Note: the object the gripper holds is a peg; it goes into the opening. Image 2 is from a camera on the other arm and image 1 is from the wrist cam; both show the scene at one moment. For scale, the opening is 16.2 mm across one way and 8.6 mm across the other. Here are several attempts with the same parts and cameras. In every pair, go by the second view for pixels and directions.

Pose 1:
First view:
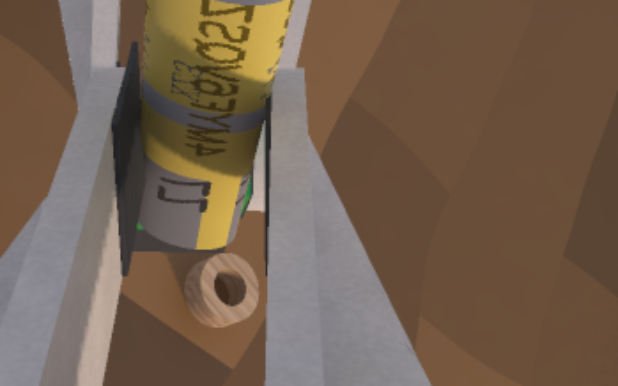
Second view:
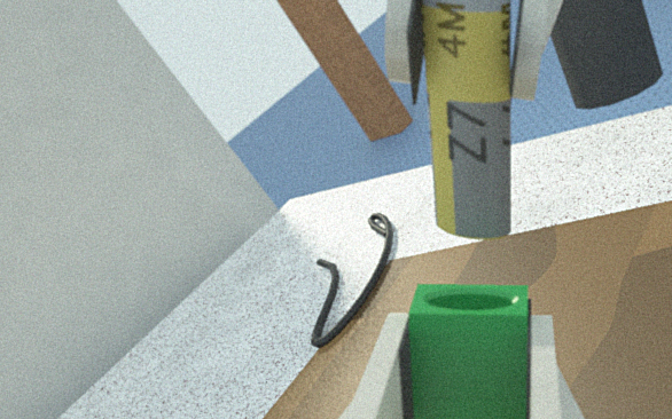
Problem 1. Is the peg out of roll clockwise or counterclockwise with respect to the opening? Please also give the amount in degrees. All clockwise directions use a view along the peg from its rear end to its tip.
Clockwise, 13°
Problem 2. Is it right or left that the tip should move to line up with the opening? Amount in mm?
Left, 0.8 mm
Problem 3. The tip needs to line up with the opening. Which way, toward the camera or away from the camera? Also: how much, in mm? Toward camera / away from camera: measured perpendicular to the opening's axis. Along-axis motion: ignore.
Toward, 13.4 mm
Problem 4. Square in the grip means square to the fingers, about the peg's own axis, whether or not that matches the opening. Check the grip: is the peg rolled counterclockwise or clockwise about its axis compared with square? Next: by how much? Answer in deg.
Clockwise, 12°

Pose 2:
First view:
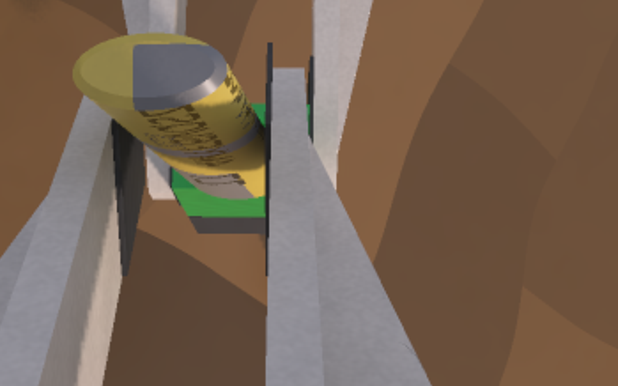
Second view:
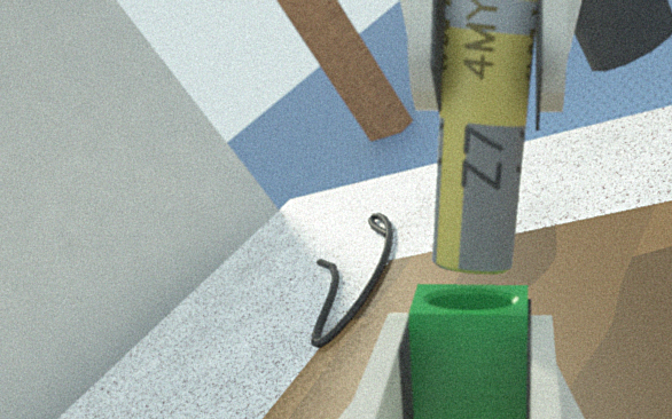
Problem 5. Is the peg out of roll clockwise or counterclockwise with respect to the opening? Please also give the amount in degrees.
Counterclockwise, 1°
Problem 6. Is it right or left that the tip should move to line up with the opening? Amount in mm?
Left, 0.3 mm
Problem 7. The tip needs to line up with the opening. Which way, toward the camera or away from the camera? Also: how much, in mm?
Toward, 5.3 mm
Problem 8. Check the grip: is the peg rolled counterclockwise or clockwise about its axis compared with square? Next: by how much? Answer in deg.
Counterclockwise, 1°

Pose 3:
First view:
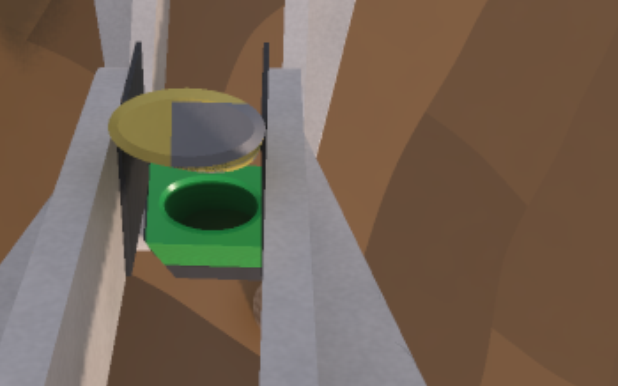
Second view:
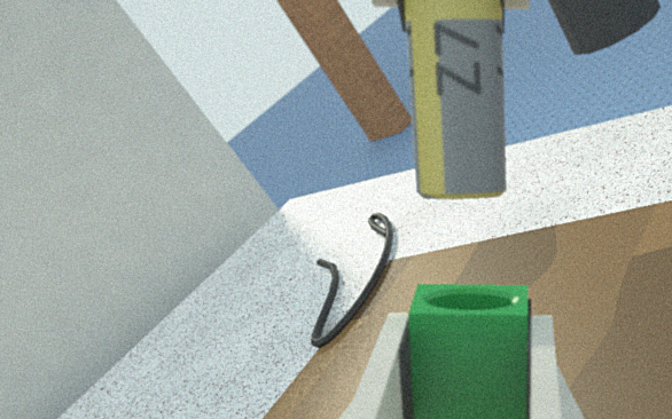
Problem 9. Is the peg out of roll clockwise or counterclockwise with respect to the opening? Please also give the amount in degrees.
Counterclockwise, 1°
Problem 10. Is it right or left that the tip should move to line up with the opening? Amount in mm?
Right, 1.2 mm
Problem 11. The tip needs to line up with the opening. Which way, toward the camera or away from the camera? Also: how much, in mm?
Away, 5.5 mm
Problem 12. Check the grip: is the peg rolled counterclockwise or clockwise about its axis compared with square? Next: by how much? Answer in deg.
Clockwise, 1°

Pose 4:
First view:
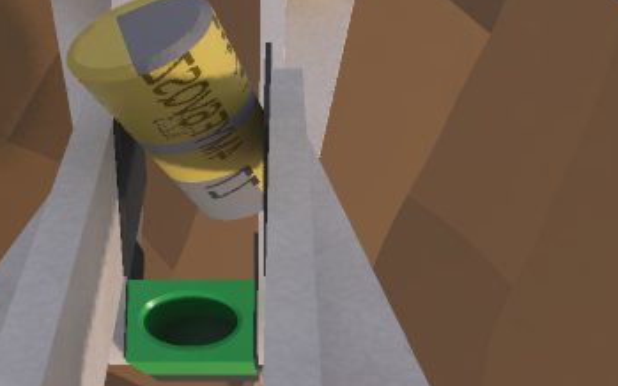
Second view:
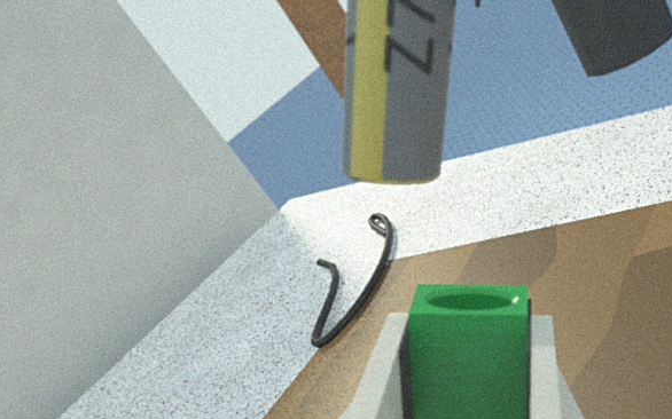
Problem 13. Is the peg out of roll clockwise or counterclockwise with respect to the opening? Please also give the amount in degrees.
Counterclockwise, 21°
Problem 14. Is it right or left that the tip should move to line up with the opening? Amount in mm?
Right, 12.5 mm
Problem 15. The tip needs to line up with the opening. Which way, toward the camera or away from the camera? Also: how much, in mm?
Away, 15.5 mm
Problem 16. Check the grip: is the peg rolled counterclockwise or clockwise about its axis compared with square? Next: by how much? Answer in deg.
Counterclockwise, 21°
